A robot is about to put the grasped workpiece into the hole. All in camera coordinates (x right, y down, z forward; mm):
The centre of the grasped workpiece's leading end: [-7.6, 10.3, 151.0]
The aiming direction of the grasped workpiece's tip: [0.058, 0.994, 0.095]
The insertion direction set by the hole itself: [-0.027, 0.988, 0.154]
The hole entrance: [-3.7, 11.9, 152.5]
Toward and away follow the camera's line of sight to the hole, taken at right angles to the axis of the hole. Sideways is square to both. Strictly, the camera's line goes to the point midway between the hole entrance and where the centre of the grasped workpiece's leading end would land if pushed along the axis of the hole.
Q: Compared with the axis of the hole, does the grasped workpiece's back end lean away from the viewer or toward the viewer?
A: Away

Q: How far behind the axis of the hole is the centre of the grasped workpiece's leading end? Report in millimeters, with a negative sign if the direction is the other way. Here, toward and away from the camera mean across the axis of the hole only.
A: -1.1

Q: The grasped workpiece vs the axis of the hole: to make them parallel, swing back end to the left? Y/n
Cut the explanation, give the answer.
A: No

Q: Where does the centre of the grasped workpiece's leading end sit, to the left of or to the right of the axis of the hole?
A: Left
